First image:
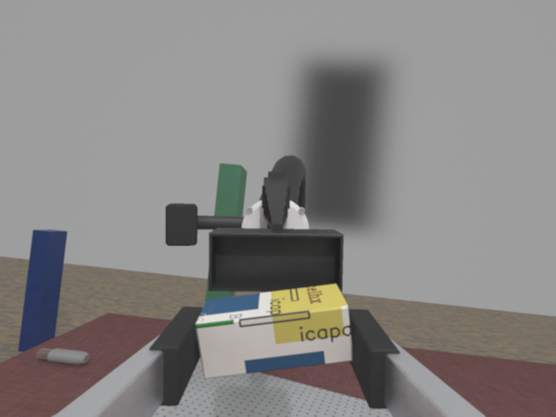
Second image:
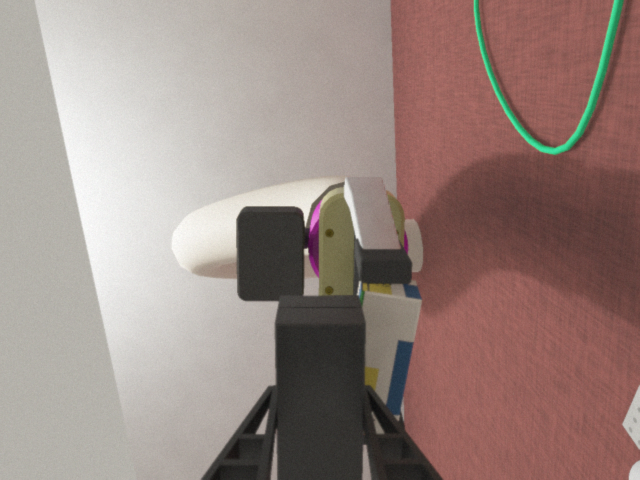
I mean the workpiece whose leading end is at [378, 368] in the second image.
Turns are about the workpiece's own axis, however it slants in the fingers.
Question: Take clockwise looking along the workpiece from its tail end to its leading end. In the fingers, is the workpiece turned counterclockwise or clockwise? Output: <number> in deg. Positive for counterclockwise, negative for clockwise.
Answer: 7.9
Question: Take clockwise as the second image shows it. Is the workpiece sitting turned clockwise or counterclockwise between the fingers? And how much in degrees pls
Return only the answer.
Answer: clockwise, 7.9°
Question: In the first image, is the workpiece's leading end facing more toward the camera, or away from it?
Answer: away
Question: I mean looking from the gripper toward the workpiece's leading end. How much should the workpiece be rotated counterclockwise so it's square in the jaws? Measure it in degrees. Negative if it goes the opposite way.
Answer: -7.9
